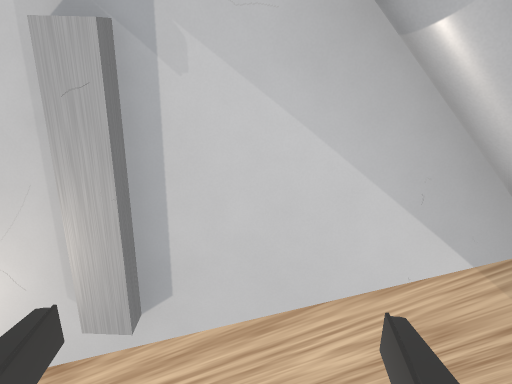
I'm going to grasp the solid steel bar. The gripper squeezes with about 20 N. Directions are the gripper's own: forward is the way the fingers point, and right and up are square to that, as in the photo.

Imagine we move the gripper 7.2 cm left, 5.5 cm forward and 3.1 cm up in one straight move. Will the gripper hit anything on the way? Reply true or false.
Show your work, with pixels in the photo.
Path of the gripper's tip: (219, 327) to (18, 133)
Height above the table: 7.5 cm to 2.0 cm
Nothing is in the way.
Answer: false

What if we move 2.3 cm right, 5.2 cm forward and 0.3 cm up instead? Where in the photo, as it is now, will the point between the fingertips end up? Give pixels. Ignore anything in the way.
(304, 219)
